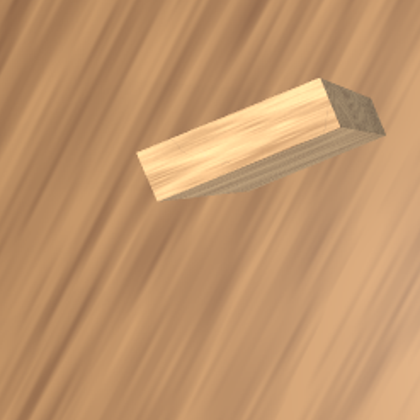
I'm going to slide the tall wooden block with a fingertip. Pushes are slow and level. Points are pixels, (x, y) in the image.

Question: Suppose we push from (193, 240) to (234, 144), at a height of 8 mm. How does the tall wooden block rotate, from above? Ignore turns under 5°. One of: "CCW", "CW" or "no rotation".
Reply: CW
